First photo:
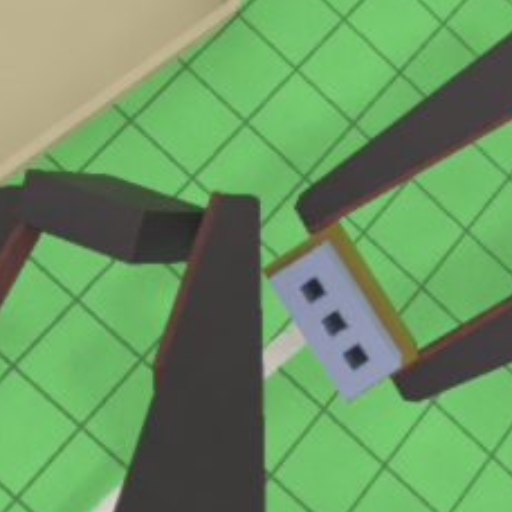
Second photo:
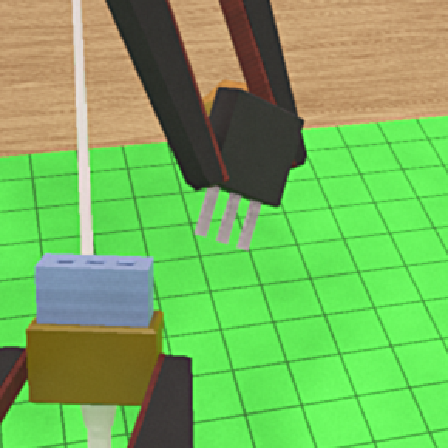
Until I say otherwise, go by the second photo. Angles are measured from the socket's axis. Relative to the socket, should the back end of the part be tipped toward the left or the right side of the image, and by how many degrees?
Toward the left side, 16 degrees

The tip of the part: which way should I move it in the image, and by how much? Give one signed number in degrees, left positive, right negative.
-16°

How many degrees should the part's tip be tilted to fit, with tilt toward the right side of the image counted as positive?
16°

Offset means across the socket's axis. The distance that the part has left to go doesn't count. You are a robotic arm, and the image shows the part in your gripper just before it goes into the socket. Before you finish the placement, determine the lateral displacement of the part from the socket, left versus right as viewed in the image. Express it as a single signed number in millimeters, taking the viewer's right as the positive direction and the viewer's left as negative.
+21 mm

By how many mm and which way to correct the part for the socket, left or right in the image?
21 mm left

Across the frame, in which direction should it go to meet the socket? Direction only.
left

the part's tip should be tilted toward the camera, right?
no

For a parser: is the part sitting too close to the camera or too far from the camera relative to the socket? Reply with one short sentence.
It is too far from the camera.

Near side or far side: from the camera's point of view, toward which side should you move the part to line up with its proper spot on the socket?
Near side

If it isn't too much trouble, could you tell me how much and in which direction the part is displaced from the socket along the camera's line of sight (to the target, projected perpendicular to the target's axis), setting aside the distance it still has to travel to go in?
5 mm away from the camera
